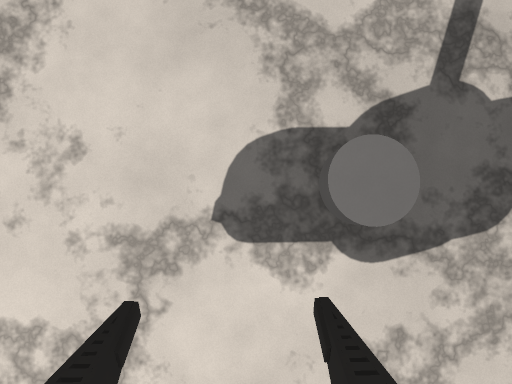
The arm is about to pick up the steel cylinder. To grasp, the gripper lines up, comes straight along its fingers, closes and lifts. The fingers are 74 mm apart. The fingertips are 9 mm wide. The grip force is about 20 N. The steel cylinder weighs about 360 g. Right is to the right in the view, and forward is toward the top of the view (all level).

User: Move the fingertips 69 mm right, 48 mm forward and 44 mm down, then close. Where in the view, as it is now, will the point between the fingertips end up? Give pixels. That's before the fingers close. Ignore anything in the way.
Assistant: (354, 199)

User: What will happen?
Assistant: It's held firmly, and lifts cleanly.
